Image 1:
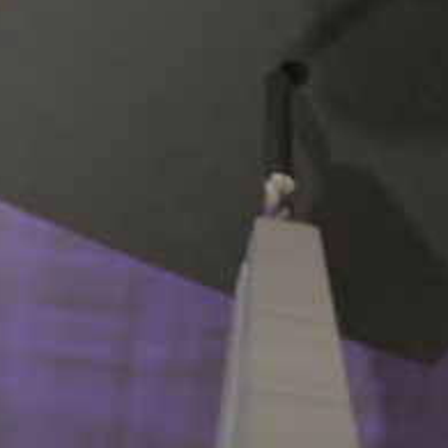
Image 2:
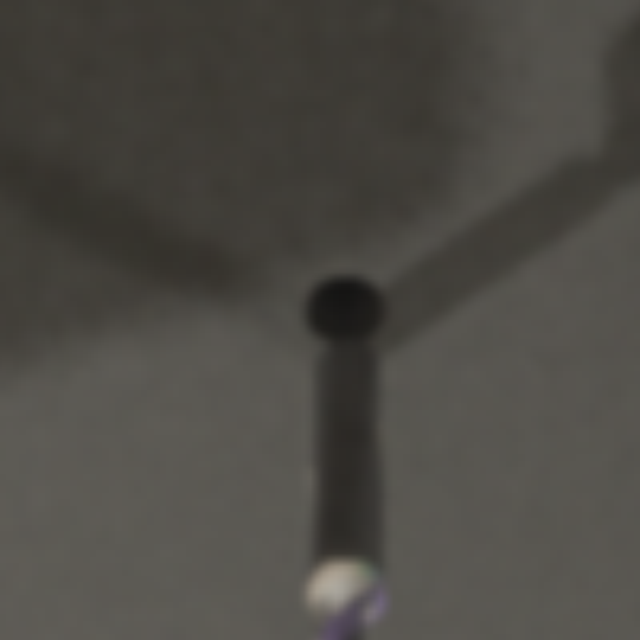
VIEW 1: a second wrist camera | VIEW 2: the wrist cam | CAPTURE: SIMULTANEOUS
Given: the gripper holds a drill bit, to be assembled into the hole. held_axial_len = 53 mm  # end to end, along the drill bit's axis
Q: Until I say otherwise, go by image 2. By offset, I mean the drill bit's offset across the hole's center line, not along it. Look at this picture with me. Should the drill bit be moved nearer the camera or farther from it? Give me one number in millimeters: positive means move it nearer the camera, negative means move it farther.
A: +2.0 mm
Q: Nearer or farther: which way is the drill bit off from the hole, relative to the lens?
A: Farther
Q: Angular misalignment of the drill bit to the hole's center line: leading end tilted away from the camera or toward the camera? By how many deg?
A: away, 4°
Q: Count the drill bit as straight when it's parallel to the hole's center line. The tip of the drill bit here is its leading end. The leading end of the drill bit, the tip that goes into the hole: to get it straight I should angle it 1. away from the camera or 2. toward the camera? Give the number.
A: 2
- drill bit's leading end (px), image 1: [278, 79]
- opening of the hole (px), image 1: [293, 73]
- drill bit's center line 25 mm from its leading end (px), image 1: [278, 193]
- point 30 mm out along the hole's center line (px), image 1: [278, 209]
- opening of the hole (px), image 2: [345, 310]
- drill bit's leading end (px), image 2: [347, 366]
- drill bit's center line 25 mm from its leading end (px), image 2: [347, 609]
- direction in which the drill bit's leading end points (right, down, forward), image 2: [0.01, -0.45, 0.89]
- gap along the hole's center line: 2.4 mm
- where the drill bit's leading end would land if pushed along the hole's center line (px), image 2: [347, 343]
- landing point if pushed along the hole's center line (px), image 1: [279, 70]
